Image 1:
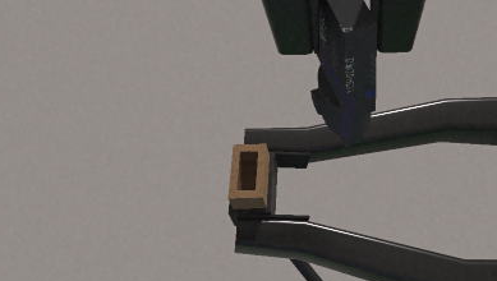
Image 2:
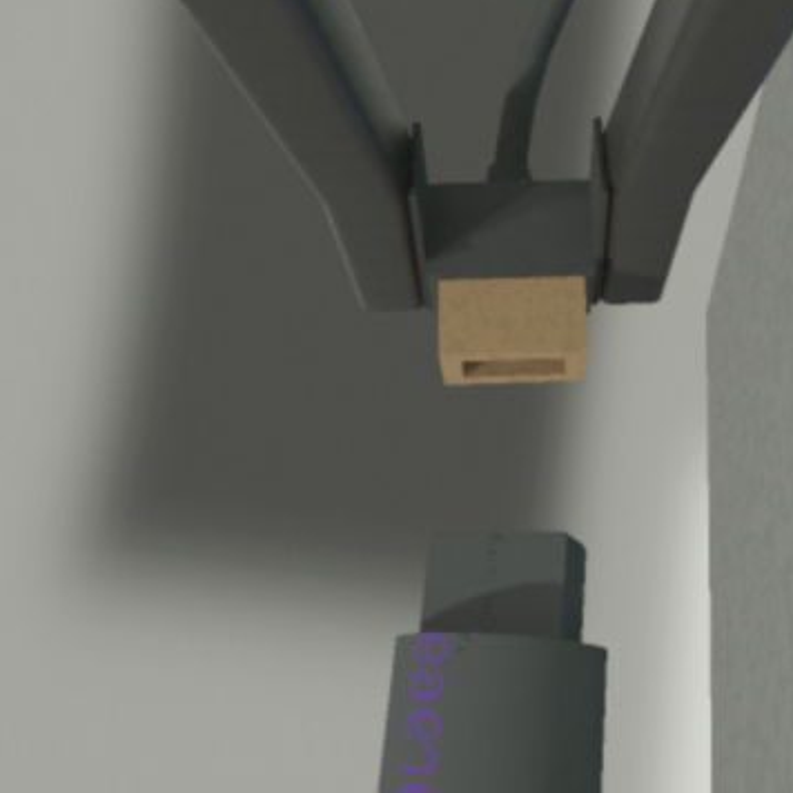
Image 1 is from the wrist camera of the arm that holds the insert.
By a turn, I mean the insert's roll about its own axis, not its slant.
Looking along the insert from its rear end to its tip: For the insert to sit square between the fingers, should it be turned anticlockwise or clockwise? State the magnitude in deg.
clockwise, 21 degrees
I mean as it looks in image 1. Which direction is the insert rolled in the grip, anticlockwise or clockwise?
anticlockwise
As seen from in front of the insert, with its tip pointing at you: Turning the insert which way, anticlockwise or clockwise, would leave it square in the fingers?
anticlockwise
